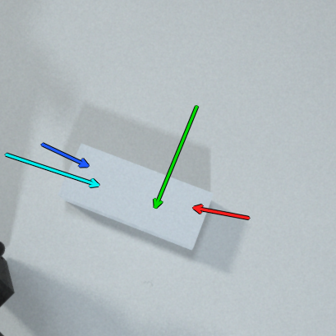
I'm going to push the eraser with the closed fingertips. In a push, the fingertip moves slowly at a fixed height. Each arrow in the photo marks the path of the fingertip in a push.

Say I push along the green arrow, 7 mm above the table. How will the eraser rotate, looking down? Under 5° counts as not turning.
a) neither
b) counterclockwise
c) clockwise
c
